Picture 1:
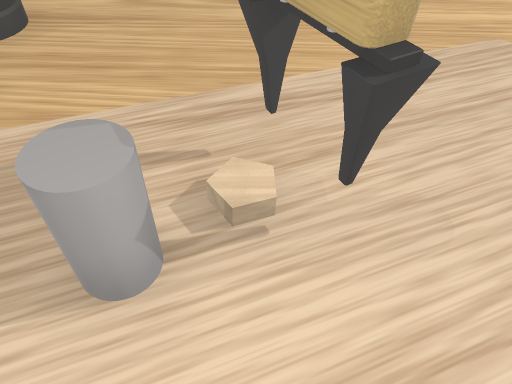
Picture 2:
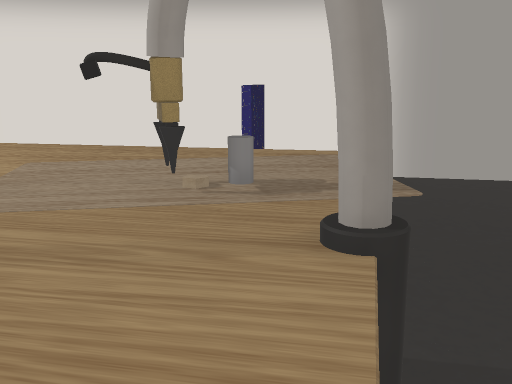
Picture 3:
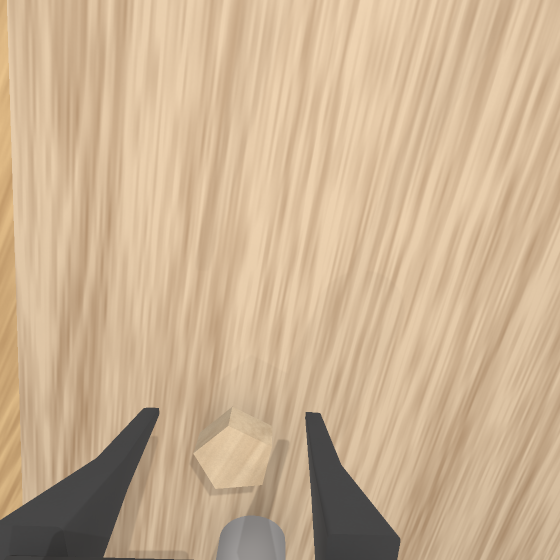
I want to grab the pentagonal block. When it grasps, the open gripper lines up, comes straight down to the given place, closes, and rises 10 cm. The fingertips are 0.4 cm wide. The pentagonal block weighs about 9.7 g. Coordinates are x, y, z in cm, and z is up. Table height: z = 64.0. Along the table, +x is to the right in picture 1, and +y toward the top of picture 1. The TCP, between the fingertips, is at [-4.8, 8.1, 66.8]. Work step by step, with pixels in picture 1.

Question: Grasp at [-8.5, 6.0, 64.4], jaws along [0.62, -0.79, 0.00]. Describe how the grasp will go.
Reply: Open fingertips: [206, 166] and [274, 234]
Their height above the table: 0.4 cm
Way in: clear.
The fingers overlap it by 1.2 cm from their tips.
Width at the pads: 3.4 cm
Once gripped, the pads press on it about 20° from head-on.
Weight: about 9.7 g
Center of mass: [244, 190], 0.4 cm horizontally from the middle of where it's gripped
The pads can hold that.
Answer: It's held firmly, and lifts cleanly.
